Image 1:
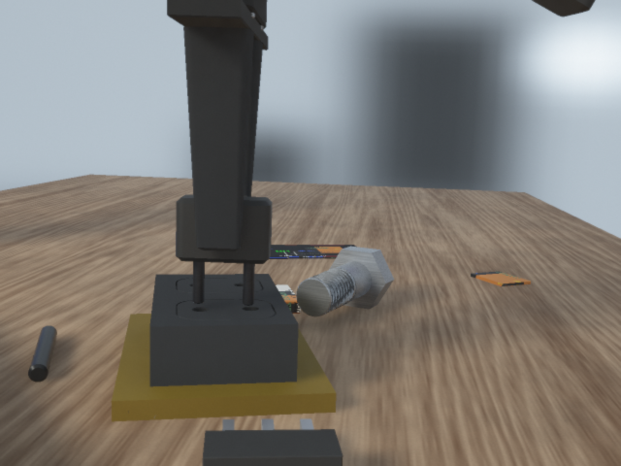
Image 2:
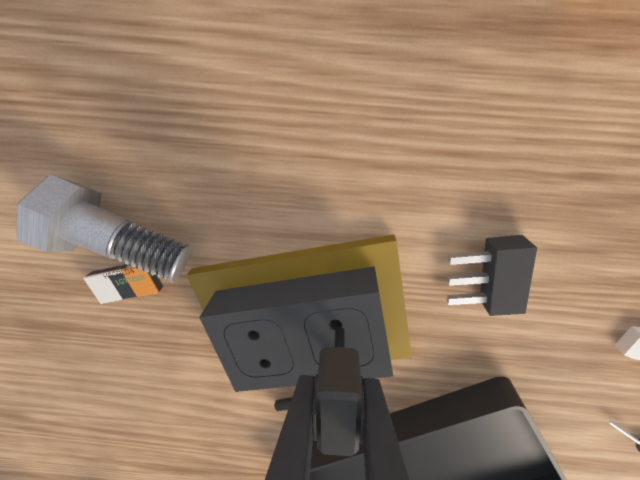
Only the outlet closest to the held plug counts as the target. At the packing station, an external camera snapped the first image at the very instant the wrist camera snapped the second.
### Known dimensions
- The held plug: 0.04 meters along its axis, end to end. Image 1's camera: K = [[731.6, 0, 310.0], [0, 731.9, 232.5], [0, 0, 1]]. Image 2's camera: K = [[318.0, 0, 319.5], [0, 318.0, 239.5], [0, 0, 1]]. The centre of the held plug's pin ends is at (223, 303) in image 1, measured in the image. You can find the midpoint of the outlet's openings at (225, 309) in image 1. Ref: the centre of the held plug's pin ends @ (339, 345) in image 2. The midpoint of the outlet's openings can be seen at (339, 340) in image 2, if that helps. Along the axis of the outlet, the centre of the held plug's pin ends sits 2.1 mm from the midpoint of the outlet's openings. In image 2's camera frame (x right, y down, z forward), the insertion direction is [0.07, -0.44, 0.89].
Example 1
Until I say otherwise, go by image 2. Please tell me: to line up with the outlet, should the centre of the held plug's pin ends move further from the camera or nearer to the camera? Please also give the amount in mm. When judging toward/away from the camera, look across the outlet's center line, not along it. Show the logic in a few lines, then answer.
Image 2: tip at (339, 345), outlet at (339, 340)
Image 1: tip at (223, 303), outlet at (225, 309)
Let g be the gap along the axis, d the offset away from image 2's camera, and s the offset to the right in image 2
s ≈ 0.0 mm
In image 2 it looks 2.1 mm out along the axis: 0.69 g + 0.72 d = 2.1
In image 1 it looks -0.9 mm across the axis (right is positive): -0.99 d - 0.13 s = -0.9
Solving: g = 2.1 mm, d = 0.9 mm
So: nearer, 0.9 mm
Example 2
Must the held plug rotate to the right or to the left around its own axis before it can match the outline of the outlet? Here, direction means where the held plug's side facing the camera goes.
left
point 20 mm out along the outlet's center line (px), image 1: (226, 257)
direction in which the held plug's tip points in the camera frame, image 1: [-0.03, 0.99, 0.15]
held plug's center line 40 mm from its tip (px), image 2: (338, 428)
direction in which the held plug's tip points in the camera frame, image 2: [0.07, -0.44, 0.89]
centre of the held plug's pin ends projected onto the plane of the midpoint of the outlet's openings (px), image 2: (339, 341)
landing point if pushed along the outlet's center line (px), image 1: (223, 308)
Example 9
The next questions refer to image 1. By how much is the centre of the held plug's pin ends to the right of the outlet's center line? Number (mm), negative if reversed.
-0.9
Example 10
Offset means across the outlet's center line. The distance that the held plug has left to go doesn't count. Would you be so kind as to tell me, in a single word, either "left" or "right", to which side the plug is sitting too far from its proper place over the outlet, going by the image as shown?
left
